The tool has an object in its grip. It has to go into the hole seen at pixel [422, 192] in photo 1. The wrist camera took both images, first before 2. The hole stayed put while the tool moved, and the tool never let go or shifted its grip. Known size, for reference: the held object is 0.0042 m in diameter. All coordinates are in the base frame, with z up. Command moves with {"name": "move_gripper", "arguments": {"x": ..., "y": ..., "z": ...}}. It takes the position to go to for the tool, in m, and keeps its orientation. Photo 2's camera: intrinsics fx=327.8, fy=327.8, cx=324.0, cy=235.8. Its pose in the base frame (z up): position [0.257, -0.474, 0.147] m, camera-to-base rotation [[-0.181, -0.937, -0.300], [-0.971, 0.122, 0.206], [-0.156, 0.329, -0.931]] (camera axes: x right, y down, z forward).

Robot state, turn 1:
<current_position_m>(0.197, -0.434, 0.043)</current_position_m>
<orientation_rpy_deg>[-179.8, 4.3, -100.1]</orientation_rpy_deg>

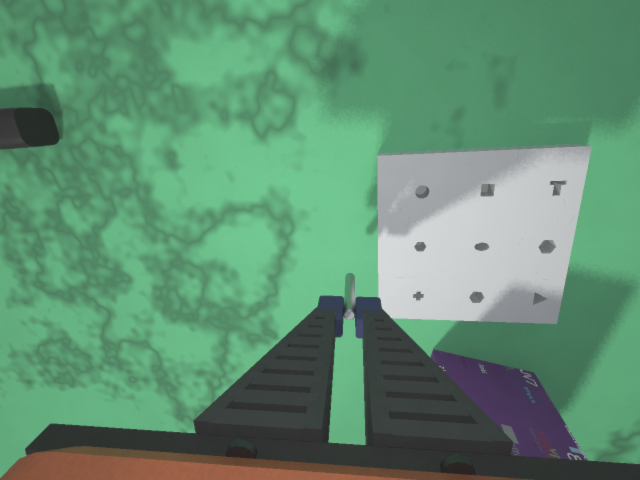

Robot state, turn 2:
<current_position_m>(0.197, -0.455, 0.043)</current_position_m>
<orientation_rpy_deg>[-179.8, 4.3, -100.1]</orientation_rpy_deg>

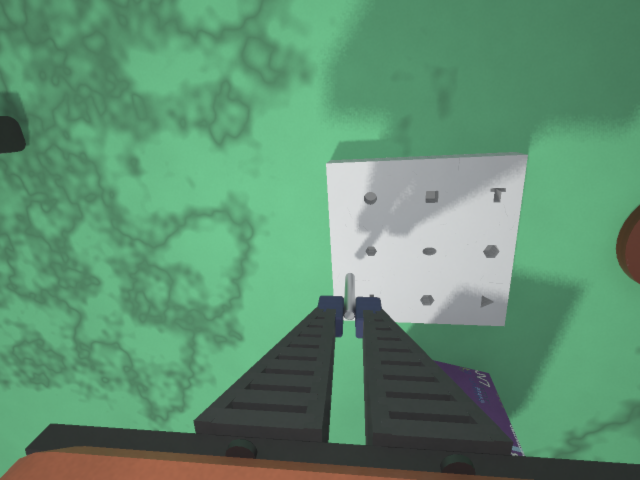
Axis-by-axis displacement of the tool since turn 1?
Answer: (0.000, -0.021, 0.000)

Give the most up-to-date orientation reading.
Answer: [-179.8, 4.3, -100.1]

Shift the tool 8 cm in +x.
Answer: {"name": "move_gripper", "arguments": {"x": 0.277, "y": -0.455, "z": 0.043}}
